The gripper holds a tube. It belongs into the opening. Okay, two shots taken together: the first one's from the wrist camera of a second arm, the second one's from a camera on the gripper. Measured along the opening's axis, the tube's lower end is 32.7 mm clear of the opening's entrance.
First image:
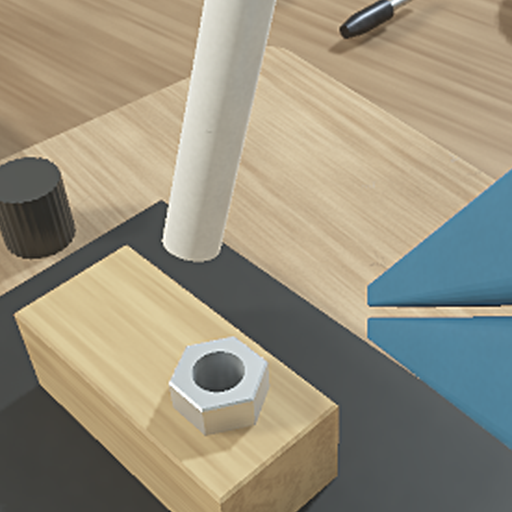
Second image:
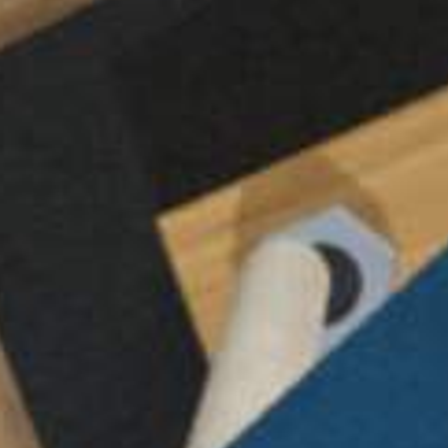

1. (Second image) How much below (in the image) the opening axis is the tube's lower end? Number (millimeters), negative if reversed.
-1.6
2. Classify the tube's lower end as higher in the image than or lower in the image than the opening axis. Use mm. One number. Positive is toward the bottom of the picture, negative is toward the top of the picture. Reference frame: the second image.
-1.6
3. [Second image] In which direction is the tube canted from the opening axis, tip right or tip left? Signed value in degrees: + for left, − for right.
+3
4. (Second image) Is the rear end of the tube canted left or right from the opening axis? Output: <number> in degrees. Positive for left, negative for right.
-3
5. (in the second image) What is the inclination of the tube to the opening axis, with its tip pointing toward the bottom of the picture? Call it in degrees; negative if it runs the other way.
-17
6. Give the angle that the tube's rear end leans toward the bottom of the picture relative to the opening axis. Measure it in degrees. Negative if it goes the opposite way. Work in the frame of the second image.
+17
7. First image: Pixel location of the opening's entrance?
(218, 371)
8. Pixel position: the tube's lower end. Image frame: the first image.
(191, 244)
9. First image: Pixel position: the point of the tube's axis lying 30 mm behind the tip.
(227, 66)
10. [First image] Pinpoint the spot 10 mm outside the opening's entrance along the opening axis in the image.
(213, 335)
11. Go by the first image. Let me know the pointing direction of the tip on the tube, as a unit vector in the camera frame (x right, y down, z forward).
[-0.22, 0.77, 0.60]
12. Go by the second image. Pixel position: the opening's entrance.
(320, 286)
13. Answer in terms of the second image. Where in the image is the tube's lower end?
(283, 282)
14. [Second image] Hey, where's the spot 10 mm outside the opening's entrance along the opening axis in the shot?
(310, 289)
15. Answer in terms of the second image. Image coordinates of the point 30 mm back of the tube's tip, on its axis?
(255, 398)
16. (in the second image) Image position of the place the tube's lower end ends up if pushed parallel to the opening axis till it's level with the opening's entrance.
(318, 272)
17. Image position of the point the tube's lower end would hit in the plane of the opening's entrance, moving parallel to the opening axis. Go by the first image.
(210, 375)
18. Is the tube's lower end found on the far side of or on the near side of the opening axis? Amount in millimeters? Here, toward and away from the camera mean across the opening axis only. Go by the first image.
Near side, 0.6 mm
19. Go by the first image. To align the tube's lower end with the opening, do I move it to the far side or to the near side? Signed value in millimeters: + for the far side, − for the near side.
+0.6
